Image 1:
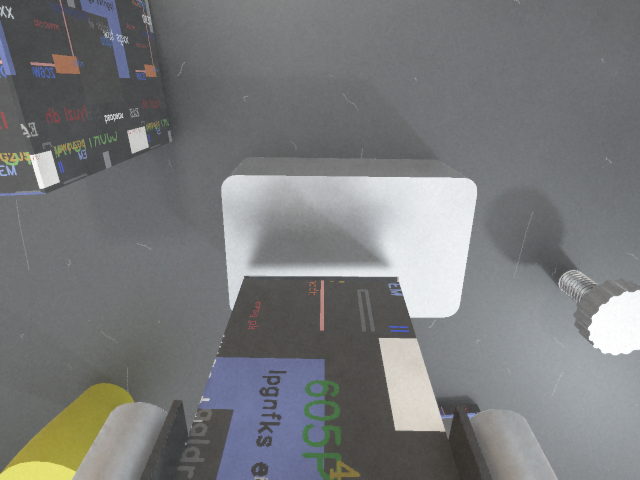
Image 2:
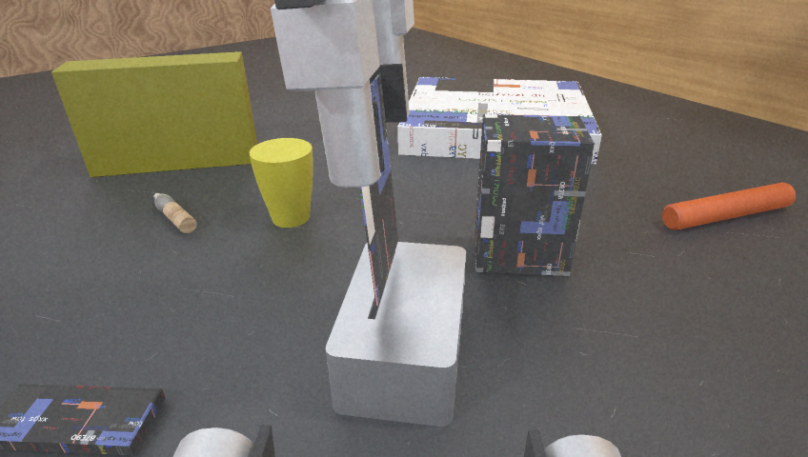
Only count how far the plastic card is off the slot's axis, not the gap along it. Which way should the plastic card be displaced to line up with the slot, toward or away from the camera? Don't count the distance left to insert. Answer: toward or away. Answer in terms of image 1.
away

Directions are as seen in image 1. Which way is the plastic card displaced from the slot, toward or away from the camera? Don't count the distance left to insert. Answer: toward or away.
toward

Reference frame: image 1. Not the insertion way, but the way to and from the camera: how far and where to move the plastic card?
2.5 mm farther from the camera

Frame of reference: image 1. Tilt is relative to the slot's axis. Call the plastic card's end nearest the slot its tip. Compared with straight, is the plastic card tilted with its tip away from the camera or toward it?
It's tilted with its tip toward the camera.

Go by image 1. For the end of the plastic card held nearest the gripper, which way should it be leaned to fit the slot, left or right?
right

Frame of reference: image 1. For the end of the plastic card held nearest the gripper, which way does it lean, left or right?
left
